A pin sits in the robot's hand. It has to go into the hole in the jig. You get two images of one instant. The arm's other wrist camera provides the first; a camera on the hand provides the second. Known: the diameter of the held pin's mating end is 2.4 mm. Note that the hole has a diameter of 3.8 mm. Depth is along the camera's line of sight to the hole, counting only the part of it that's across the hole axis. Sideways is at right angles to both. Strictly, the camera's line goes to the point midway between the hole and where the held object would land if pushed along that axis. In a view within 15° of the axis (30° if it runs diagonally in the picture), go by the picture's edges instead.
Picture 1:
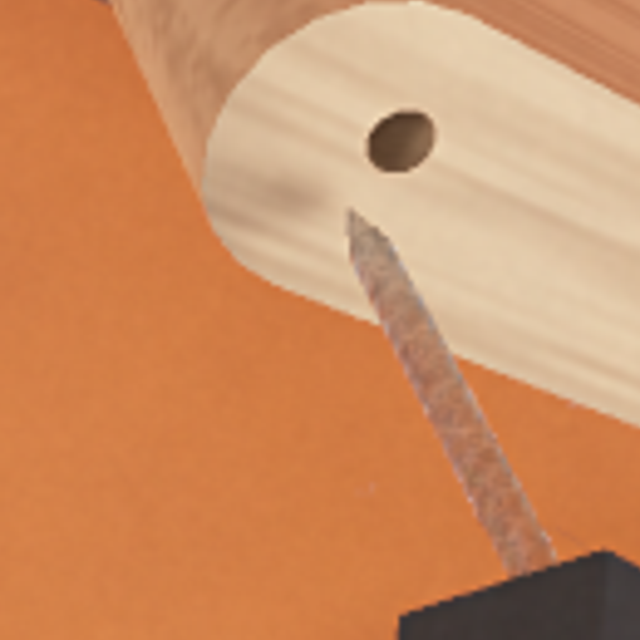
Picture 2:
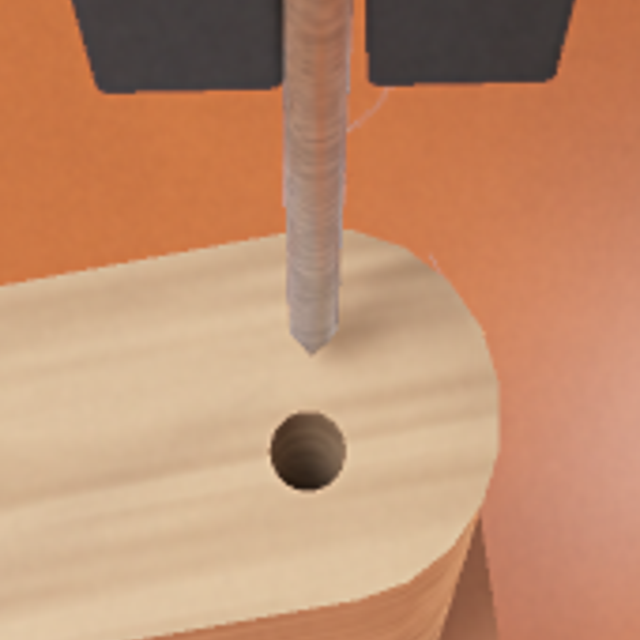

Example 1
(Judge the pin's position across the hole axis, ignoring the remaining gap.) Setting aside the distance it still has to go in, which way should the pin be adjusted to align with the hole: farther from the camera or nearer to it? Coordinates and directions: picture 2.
Nearer

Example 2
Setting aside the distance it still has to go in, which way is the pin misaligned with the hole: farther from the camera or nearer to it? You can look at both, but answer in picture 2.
Farther
